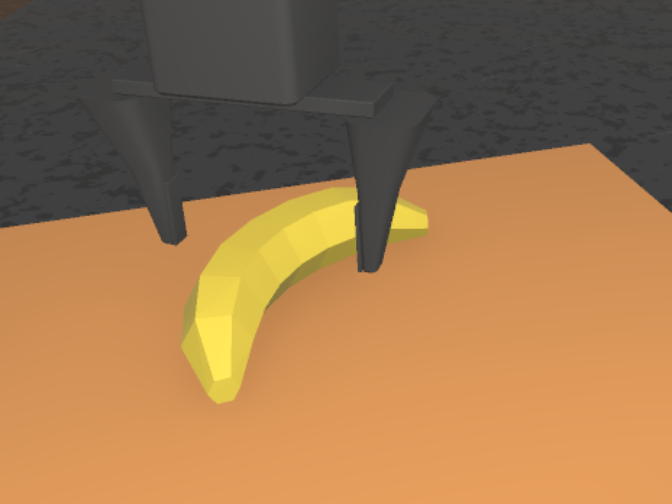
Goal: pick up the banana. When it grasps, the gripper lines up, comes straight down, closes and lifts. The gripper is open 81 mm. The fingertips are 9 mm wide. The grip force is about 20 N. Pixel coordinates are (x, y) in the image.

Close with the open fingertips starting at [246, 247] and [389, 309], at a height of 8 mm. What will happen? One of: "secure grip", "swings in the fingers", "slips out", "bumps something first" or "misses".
secure grip
